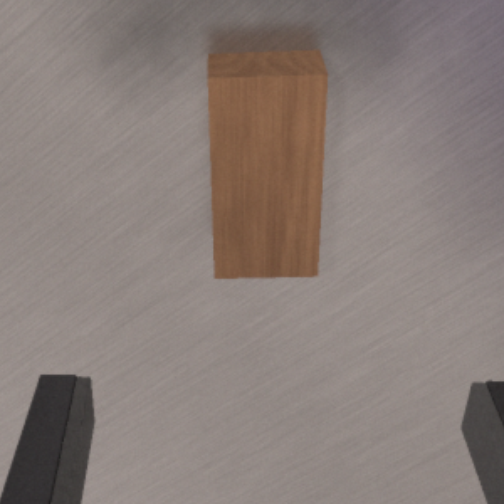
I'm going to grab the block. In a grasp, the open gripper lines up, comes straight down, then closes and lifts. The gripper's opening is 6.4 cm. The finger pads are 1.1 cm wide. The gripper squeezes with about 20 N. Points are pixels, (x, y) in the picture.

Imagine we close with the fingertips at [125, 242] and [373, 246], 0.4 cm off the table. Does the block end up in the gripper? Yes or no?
Yes
